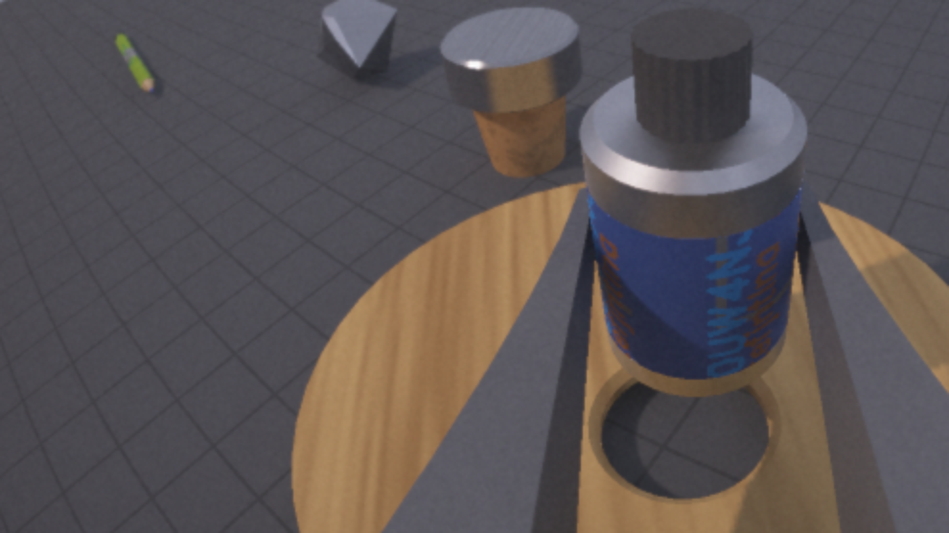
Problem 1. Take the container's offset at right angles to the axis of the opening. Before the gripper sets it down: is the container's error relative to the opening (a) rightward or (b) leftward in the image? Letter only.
a
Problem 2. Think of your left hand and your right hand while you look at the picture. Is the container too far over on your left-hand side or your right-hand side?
It's too far over on the right-hand side.
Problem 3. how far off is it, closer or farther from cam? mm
farther, 7.2 mm
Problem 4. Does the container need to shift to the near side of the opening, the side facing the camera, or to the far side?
near
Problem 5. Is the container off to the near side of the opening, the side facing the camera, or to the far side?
far
